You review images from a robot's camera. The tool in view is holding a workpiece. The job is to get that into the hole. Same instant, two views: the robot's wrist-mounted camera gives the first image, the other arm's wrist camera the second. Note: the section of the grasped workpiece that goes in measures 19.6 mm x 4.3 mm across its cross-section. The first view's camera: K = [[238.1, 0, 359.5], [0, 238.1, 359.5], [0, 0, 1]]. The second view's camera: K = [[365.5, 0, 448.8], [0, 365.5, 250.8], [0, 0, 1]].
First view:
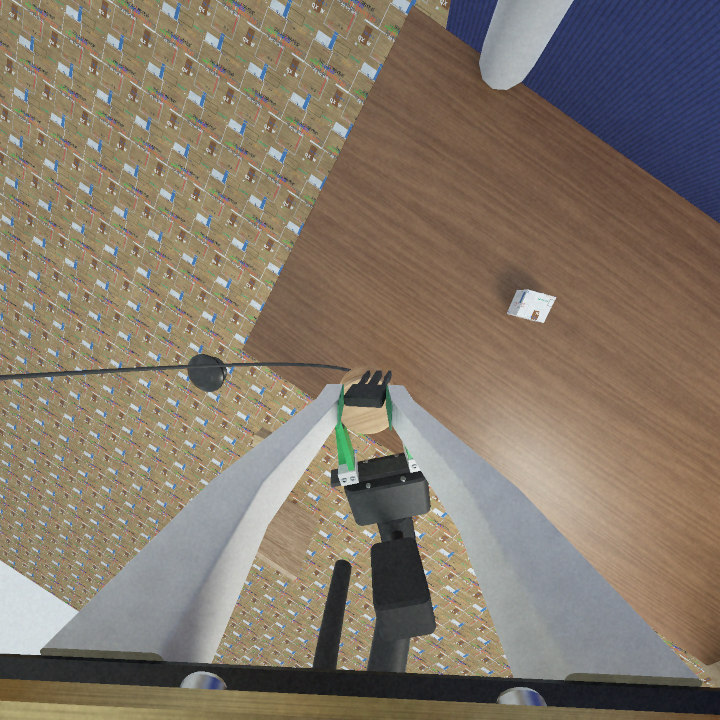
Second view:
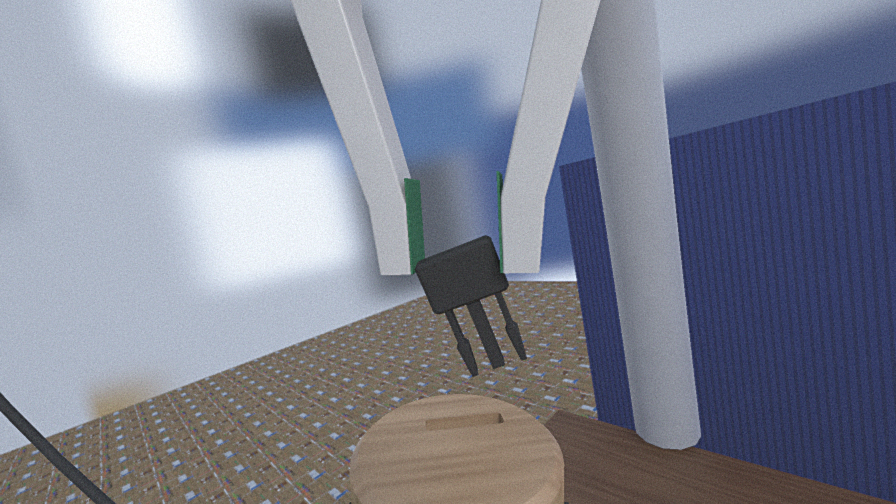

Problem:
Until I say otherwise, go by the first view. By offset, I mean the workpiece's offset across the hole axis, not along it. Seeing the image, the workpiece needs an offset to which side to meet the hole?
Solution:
The left

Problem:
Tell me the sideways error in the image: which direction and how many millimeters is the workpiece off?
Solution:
Right, 10.6 mm

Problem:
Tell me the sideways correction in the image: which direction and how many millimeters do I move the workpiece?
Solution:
Left, 10.6 mm

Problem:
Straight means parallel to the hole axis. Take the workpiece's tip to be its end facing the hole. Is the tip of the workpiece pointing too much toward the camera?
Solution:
Yes

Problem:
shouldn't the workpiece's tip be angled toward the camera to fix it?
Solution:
no

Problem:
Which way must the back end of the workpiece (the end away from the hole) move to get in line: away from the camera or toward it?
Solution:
Toward it

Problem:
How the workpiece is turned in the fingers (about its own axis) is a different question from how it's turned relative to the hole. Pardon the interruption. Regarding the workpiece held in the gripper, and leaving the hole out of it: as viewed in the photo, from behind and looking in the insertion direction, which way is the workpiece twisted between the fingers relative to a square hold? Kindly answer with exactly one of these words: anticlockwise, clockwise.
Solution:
anticlockwise

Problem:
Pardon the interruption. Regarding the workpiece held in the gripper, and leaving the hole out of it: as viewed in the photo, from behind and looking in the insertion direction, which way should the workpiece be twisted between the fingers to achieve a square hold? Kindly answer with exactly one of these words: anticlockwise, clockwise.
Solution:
clockwise

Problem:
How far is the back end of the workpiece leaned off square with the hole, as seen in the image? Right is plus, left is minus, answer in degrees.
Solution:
-20°

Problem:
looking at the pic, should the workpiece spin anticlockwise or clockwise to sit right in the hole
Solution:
anticlockwise

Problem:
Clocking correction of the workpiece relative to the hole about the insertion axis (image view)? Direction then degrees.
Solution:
CCW 12 deg

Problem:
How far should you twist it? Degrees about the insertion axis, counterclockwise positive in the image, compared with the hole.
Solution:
+12

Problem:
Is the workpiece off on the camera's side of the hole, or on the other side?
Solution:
the camera's side

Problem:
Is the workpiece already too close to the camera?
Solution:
Yes
